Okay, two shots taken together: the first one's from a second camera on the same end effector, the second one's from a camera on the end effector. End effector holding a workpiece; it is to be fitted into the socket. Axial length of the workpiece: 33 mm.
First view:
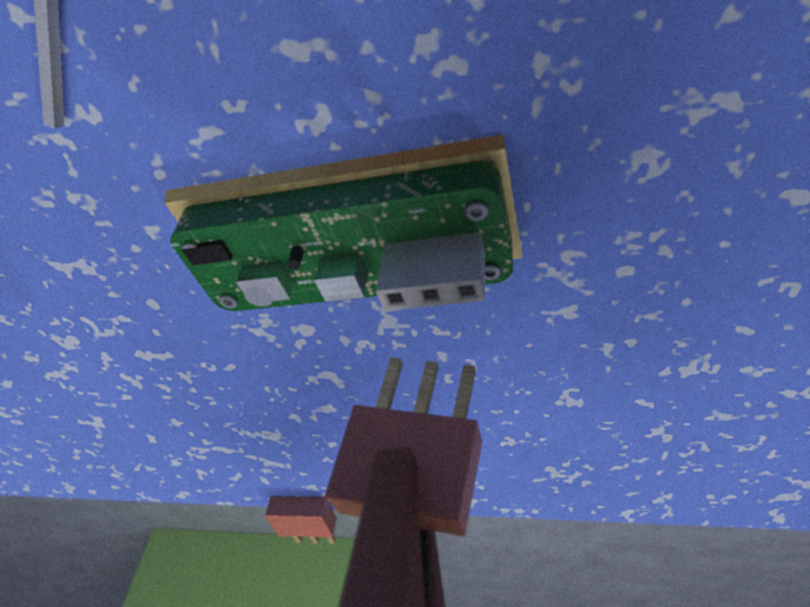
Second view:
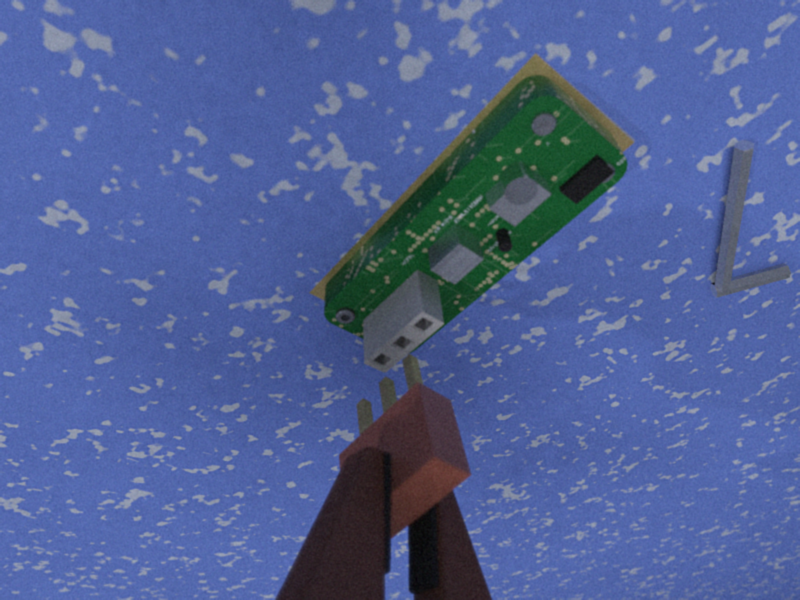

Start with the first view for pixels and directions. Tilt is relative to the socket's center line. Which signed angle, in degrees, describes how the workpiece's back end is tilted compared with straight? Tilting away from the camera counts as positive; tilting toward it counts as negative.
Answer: +4.8°
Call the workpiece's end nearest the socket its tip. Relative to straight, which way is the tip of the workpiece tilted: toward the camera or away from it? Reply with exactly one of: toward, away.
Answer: toward
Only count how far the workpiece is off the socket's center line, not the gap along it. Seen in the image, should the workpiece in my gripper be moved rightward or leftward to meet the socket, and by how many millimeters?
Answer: Leftward, 1.6 mm
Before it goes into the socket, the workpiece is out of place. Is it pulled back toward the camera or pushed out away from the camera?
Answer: Pushed out
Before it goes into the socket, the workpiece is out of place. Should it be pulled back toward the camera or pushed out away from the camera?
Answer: Pulled back
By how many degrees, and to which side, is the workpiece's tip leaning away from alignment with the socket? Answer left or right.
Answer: 8.9 degrees, right
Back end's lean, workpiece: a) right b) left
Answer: b
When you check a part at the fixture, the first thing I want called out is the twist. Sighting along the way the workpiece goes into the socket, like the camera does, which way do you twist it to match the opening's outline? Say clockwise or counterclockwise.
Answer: counterclockwise
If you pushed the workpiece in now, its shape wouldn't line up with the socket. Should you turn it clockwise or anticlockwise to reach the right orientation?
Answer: Turn it anticlockwise.
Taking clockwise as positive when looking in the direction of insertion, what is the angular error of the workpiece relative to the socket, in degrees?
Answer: 3.0°
